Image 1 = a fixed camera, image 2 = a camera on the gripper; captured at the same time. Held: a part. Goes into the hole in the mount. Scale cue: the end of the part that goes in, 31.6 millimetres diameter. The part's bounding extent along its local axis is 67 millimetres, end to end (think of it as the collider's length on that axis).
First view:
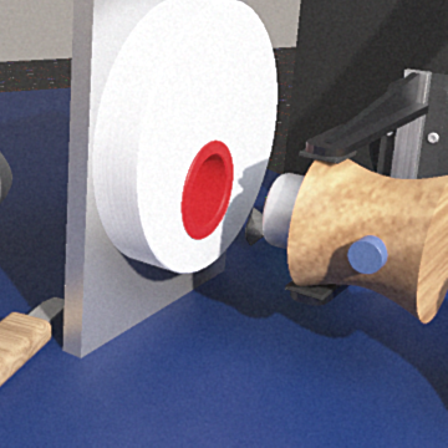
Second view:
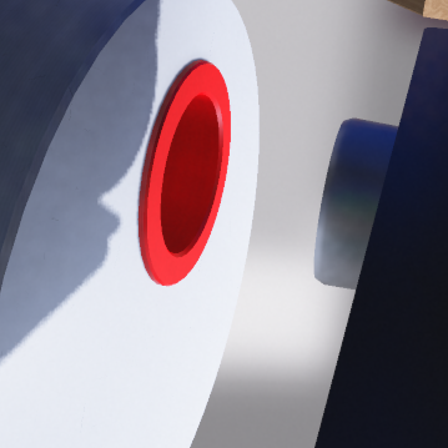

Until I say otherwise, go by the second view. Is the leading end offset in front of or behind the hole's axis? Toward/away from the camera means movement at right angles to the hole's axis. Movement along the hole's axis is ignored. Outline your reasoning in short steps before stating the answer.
The second view: leading end at (331, 199), hole at (195, 174)
The first view: leading end at (278, 208), hole at (209, 190)
Let g be the gap along the axis, d the offset away from the second view's camera, and s the offset downward in the second view
s ≈ 0.0 mm
In the second view it looks 23.9 mm out along the axis: 0.95 g + 0.3 d = 23.9
In the first view it looks 29.6 mm out along the axis: 0.89 g - 0.45 d + 0.03 s = 29.6
Solving: g = 28.3 mm, d = -9.9 mm
=> In front
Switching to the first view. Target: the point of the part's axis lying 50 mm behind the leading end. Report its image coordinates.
(398, 237)
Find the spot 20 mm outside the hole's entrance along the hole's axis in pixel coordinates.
(251, 200)
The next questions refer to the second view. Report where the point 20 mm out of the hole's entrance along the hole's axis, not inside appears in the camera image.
(296, 192)
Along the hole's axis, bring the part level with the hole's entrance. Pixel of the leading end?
(178, 172)
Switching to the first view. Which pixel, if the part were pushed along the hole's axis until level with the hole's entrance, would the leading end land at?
(219, 194)
